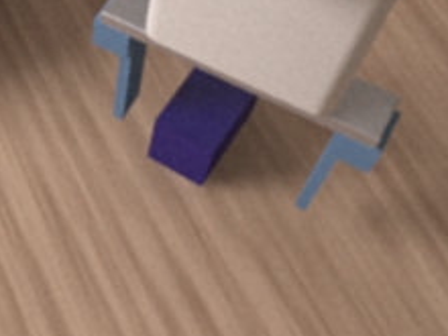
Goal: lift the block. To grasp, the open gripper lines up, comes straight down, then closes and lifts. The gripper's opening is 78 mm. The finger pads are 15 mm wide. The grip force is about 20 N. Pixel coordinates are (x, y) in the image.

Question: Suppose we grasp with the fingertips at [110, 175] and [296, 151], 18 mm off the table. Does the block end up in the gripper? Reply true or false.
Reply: false
